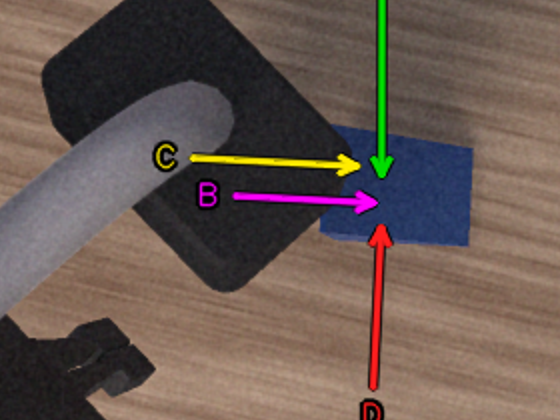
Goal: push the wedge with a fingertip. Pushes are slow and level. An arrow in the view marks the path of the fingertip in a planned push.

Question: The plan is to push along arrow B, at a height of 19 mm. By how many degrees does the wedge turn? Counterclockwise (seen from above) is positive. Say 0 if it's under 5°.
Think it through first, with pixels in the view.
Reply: The push goes from [235, 196] to [374, 202].
In the view, it goes mostly right.
The center of mass is at [381, 189].
The push's line passes below the center of mass.
Pushing right, below the center of mass, turns it counterclockwise.
Answer: 39
